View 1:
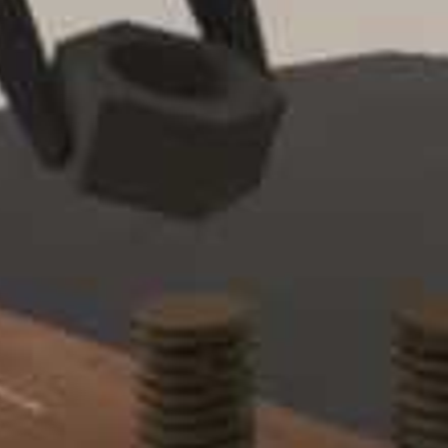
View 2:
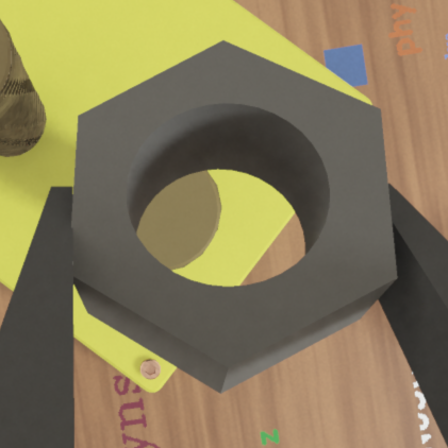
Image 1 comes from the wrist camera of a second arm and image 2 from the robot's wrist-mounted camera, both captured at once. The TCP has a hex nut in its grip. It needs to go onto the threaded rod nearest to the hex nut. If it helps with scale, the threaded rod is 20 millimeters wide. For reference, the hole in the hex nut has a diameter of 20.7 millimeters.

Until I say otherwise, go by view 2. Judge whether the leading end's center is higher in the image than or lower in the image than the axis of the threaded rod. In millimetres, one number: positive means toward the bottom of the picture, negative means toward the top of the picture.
4.6
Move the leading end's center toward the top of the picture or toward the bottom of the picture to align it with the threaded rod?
up
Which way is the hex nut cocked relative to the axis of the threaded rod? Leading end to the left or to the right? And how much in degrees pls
6° right
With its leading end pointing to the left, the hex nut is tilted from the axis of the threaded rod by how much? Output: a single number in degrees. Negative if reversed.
-6
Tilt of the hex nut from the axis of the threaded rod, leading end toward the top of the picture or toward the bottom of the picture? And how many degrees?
21° down
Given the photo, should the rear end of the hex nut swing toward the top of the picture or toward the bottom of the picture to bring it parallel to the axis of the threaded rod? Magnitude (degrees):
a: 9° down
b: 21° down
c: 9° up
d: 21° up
b
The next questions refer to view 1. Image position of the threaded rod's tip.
(192, 307)
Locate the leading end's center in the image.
(144, 164)
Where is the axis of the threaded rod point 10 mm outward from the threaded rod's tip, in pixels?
(191, 247)
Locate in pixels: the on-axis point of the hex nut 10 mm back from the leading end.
(159, 109)
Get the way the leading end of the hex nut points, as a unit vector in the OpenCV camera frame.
[-0.16, 0.85, 0.50]
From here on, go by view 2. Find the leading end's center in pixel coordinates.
(218, 244)
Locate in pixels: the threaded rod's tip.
(159, 210)
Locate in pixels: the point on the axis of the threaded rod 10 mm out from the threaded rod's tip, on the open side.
(164, 209)
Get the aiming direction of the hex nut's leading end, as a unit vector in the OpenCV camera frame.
[0.15, 0.35, 0.92]
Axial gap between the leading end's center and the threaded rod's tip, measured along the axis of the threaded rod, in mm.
23.6 mm
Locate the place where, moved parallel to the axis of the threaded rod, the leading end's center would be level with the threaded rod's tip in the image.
(194, 239)
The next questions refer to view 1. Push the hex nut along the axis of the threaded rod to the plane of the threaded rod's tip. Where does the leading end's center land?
(148, 305)
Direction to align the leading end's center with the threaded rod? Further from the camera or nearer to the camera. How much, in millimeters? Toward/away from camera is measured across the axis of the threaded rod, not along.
1.4 mm nearer
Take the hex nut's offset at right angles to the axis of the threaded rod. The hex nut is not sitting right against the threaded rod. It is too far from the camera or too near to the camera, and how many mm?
Too far from the camera, by 1.4 mm.
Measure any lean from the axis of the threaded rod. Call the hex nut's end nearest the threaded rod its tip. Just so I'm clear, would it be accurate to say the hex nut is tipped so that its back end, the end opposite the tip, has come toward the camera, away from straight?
Yes
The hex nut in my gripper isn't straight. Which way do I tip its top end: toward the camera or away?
Away from the camera.
